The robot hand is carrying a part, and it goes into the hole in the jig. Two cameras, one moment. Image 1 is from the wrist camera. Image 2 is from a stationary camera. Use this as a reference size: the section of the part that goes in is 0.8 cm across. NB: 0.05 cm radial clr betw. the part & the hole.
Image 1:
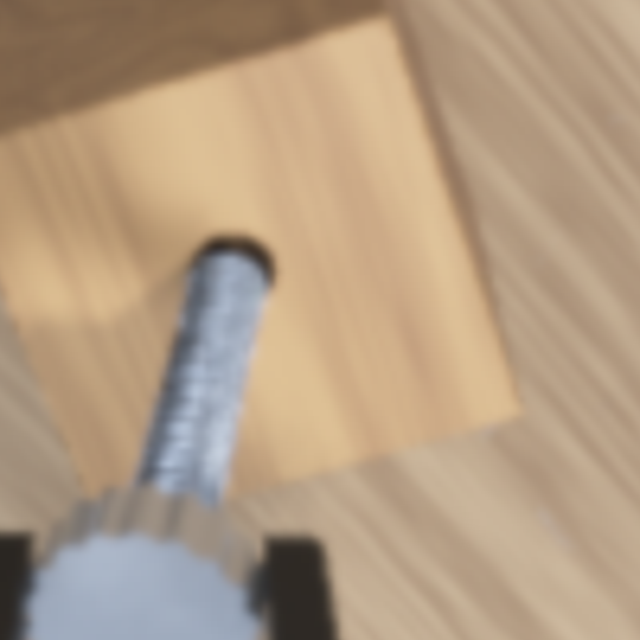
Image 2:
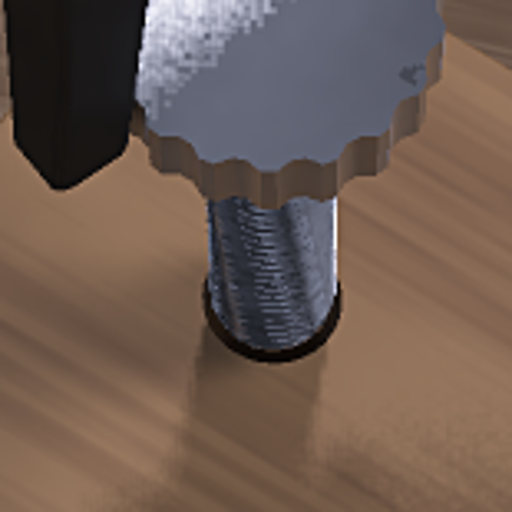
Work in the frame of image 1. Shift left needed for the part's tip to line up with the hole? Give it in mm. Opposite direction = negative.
0
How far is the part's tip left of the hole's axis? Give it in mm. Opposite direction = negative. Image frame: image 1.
0
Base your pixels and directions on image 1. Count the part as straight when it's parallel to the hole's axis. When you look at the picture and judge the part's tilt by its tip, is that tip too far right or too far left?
The tip is too far right.
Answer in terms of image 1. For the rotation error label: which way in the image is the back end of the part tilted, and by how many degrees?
Left, 8°
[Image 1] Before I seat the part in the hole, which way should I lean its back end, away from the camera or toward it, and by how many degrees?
Toward the camera, by 4 degrees.
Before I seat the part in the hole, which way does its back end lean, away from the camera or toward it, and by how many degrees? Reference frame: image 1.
Away from the camera, by 4 degrees.
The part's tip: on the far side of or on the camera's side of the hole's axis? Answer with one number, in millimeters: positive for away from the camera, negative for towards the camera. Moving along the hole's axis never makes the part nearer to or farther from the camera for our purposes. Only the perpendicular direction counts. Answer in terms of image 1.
0
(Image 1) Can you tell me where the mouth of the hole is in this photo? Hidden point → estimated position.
[232, 271]
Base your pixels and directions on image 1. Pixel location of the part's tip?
[228, 286]
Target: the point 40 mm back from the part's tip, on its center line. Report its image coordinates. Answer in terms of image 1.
[161, 553]
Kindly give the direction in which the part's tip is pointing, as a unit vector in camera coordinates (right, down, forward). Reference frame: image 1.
[0.17, -0.37, 0.91]
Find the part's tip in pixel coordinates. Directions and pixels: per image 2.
[272, 292]
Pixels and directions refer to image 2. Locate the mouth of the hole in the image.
[272, 299]
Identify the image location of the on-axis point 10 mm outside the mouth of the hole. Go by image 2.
[282, 225]
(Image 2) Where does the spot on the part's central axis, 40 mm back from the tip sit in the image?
[270, 64]
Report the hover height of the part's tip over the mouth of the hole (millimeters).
2 mm
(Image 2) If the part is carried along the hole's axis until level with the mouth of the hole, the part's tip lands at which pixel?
[270, 308]
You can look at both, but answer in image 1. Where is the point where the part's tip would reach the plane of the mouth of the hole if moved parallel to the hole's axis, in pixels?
[228, 275]
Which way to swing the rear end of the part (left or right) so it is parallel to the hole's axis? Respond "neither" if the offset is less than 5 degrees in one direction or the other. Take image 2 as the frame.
neither
